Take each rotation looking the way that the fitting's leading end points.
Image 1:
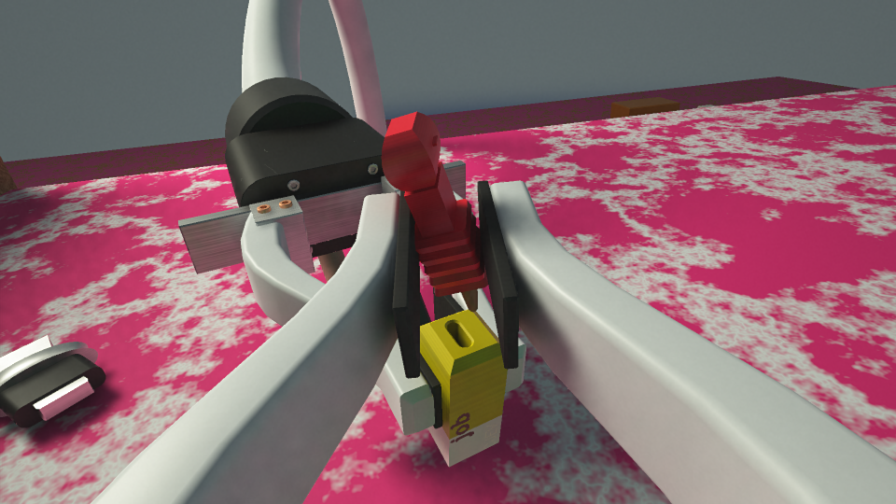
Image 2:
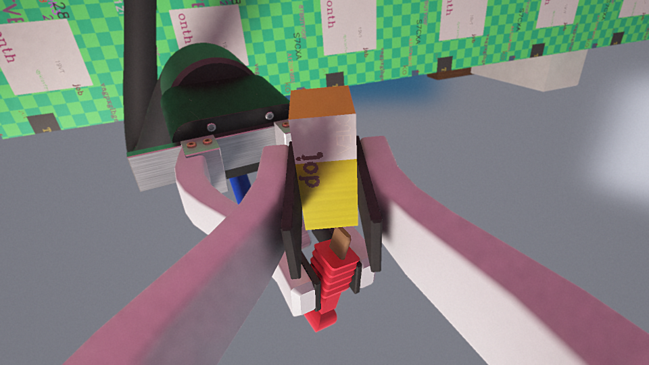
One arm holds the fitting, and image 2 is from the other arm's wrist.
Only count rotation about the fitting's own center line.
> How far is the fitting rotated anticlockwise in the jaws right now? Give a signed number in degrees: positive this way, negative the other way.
-7
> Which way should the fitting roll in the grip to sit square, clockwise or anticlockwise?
anticlockwise
